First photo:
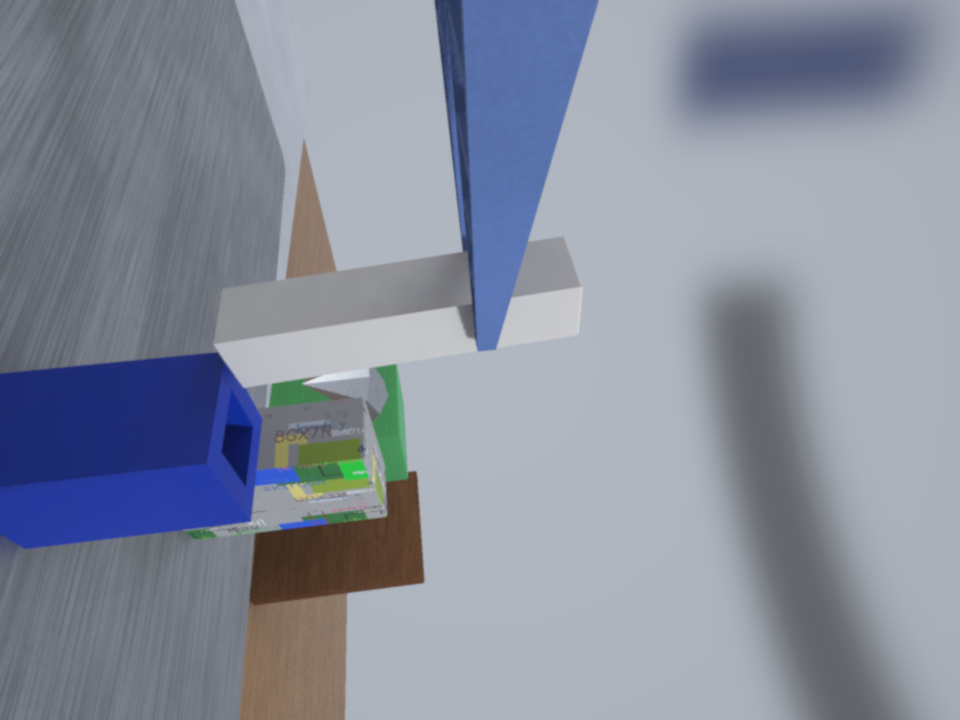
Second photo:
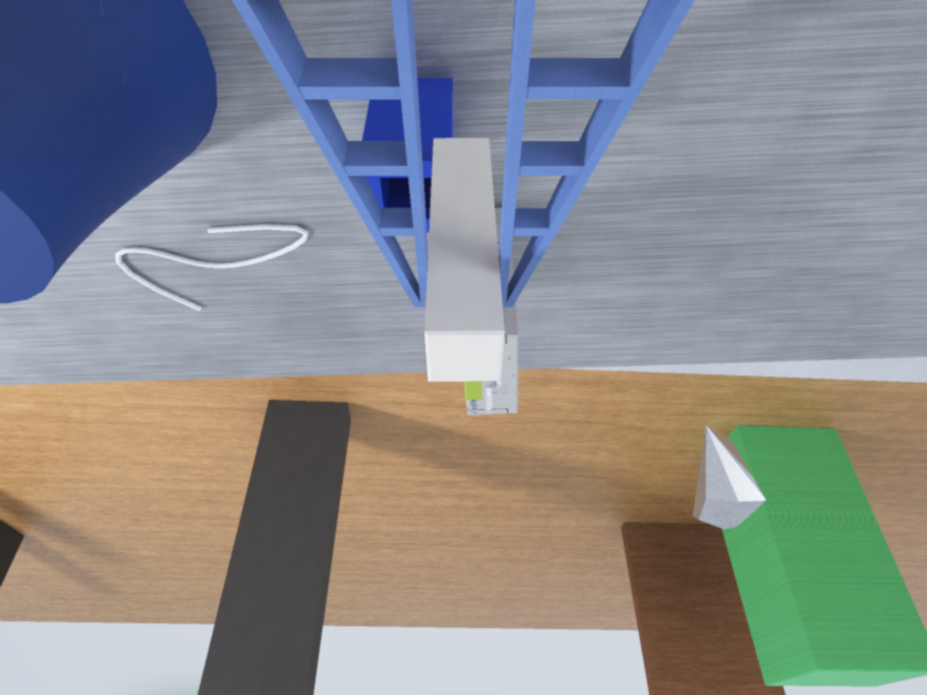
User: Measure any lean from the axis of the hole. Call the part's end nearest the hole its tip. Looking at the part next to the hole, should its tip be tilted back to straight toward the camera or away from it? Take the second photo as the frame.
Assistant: Its tip should be tilted back toward the camera.
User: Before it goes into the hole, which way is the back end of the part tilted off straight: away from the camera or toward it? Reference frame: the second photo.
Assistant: The back end is tilted 4° toward the camera.
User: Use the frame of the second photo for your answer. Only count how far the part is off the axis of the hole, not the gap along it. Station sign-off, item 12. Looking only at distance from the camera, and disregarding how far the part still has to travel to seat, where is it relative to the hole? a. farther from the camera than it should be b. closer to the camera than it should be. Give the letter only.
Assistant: b
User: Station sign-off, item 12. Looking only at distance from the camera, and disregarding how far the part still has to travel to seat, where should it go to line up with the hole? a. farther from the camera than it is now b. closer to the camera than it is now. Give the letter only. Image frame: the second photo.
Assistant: a
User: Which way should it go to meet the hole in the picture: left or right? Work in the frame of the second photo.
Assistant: Left
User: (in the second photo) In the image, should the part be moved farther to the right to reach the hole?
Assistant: No
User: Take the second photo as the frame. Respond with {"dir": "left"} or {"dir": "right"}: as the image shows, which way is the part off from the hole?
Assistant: {"dir": "right"}
